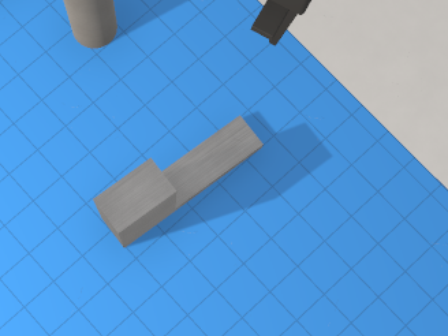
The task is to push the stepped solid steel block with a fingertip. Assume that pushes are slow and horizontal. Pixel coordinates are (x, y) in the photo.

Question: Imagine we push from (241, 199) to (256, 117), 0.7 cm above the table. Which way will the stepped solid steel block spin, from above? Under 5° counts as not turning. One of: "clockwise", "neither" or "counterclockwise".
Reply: counterclockwise
